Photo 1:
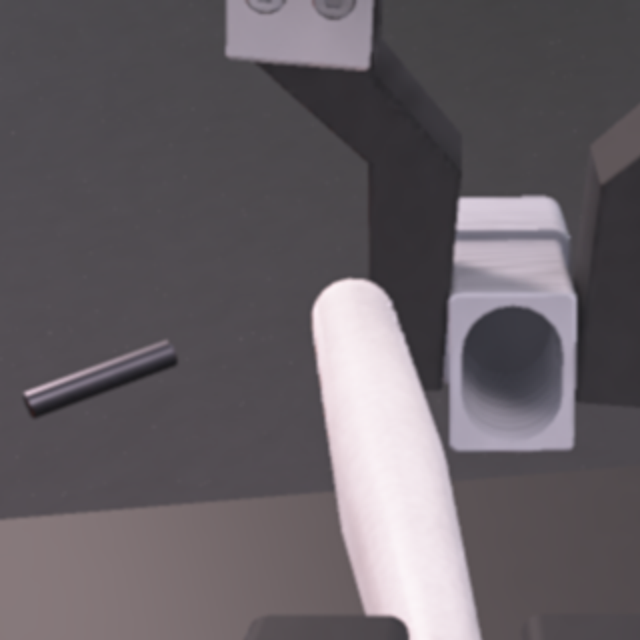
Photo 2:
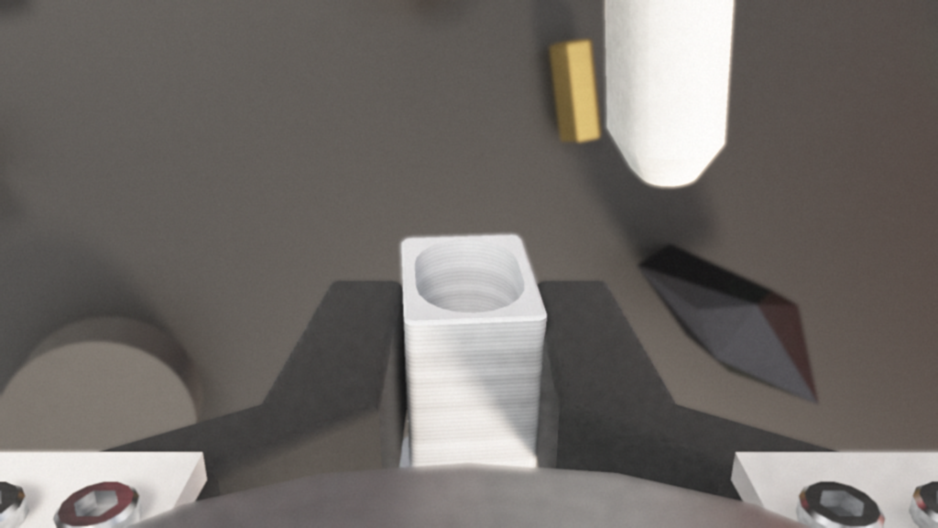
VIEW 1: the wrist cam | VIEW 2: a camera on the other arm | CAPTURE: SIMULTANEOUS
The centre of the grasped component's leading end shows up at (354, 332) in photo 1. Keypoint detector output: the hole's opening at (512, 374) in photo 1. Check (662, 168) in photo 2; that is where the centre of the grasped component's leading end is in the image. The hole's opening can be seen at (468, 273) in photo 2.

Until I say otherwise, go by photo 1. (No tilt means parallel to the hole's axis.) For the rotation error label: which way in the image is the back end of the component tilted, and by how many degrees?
Right, 7°

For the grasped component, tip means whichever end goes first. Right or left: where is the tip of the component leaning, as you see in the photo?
left

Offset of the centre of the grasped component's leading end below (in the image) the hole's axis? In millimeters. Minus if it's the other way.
-10

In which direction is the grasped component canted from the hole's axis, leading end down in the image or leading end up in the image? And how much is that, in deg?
0°

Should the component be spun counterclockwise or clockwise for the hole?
Clockwise

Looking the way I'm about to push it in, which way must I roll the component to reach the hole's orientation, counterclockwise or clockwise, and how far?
Clockwise, 6°.

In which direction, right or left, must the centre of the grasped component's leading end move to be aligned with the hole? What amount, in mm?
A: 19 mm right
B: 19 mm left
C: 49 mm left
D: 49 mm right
A
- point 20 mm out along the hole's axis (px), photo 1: (516, 418)
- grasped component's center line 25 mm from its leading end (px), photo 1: (367, 388)
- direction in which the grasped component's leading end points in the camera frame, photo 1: [-0.10, -0.37, 0.92]
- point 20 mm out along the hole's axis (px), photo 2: (470, 118)
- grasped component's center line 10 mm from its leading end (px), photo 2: (664, 74)
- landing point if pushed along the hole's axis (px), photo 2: (642, 309)
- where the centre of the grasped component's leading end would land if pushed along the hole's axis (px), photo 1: (362, 300)

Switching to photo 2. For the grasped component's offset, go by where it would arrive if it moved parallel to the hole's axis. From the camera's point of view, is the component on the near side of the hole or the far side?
The near side.
